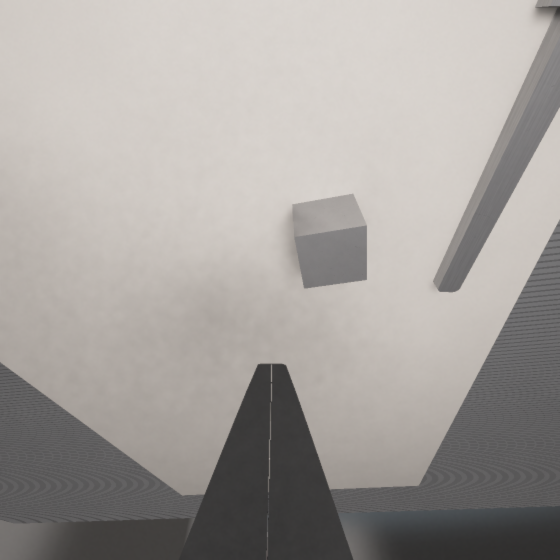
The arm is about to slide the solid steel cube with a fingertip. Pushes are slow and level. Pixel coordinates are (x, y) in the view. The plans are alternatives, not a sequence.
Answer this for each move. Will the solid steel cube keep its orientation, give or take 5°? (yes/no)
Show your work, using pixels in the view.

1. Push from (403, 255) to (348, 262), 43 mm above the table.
Center of mass: (328, 241)
Looking along the push, its line passes 12 mm left of the center of mass.
Pushing on the left turns it clockwise.
Answer: no

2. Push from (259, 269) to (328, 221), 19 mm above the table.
Center of mass: (328, 241)
Looking along the push, its line passes 12 mm left of the center of mass.
Pushing on the left turns it clockwise.
Answer: no
